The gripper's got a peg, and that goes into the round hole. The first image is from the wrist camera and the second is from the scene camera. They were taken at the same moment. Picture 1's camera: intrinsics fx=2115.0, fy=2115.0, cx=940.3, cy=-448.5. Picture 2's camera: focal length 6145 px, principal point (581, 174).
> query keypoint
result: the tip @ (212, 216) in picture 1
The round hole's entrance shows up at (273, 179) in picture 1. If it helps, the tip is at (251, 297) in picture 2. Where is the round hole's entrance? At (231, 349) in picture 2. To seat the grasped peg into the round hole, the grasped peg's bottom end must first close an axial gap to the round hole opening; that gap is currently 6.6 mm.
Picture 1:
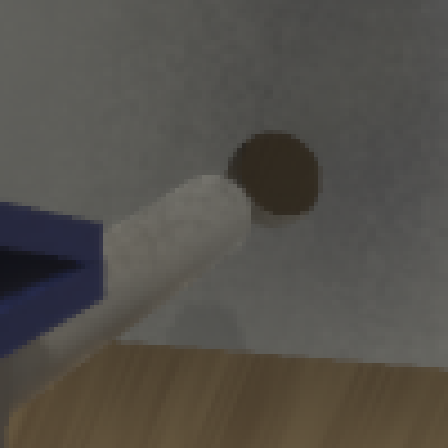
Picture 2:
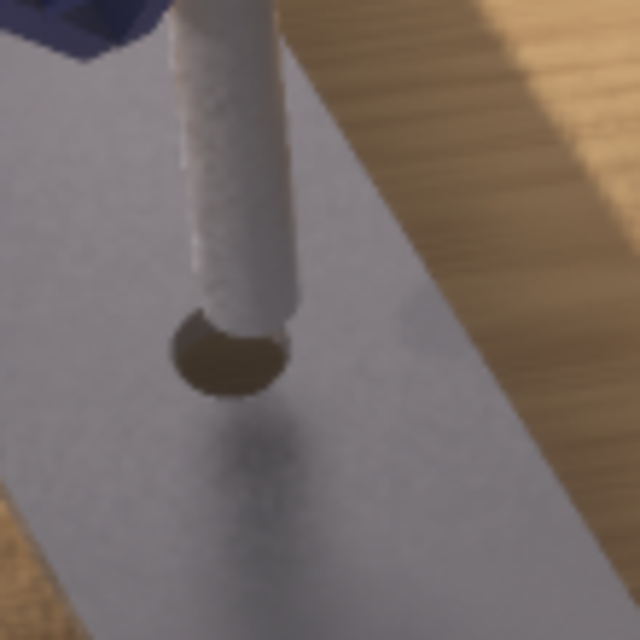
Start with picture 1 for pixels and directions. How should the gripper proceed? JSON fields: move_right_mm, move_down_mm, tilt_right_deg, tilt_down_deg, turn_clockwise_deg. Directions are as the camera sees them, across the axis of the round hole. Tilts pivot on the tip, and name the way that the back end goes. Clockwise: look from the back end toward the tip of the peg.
{"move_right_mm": 1.7, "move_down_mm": -0.5, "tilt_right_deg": 2, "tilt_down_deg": 2, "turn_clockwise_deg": 0}
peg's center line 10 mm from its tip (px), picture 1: (147, 259)
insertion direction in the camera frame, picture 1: [0.02, 0.02, 1.00]
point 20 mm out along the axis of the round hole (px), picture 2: (214, 126)
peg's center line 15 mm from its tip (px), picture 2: (235, 137)
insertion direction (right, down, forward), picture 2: [0.00, 0.59, 0.81]
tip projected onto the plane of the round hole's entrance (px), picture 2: (256, 367)
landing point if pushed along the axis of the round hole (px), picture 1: (247, 187)

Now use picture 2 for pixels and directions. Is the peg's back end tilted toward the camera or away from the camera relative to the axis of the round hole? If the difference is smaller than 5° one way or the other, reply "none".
none
